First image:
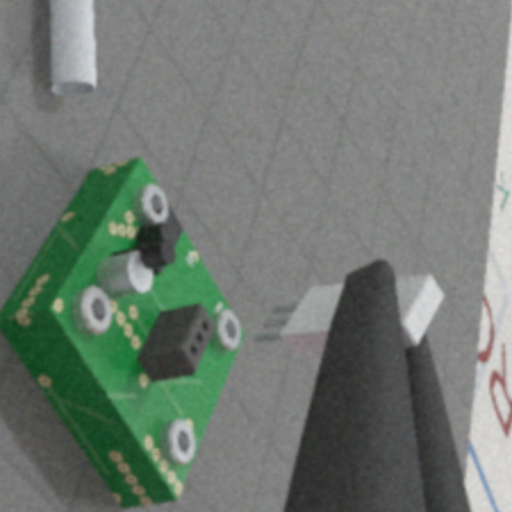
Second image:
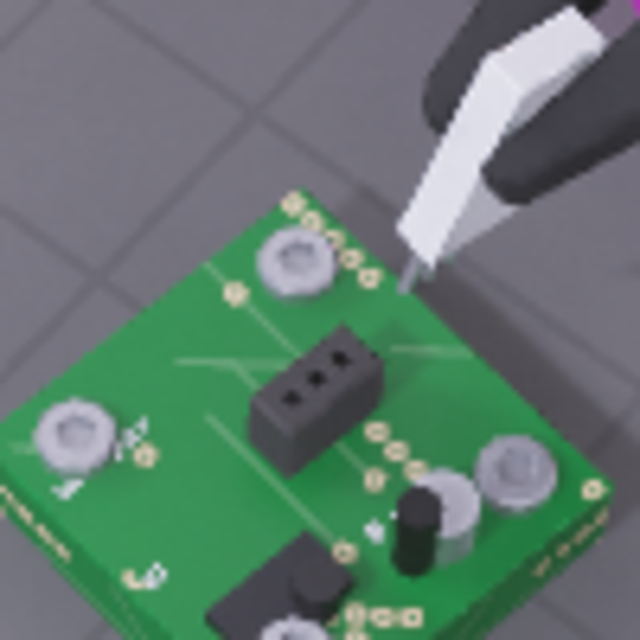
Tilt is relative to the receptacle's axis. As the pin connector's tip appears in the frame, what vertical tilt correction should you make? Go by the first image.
Tip tilted down

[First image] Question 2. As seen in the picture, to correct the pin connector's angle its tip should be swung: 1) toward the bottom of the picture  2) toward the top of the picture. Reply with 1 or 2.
1

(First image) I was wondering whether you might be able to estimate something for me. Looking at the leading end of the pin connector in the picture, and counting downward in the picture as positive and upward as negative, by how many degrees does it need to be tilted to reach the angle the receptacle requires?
+4°

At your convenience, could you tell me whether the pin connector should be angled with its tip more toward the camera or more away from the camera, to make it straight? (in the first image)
Toward

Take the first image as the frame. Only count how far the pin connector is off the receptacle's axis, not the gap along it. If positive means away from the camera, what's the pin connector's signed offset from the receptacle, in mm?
-7.5 mm
